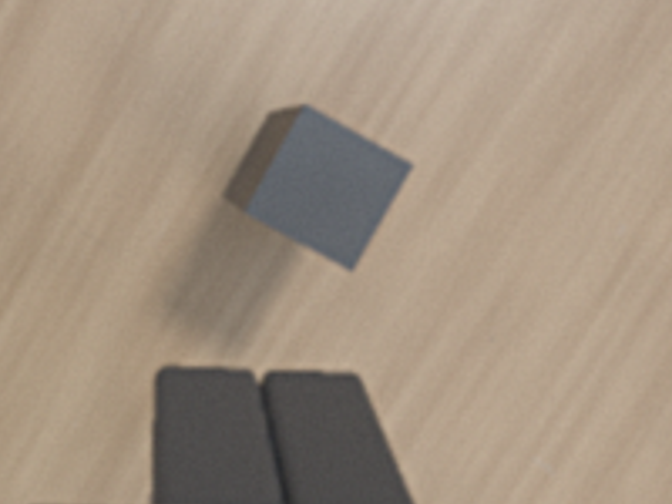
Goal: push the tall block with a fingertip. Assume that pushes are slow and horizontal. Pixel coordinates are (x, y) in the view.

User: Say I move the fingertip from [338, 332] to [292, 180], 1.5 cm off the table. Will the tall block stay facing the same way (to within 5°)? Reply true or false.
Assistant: true
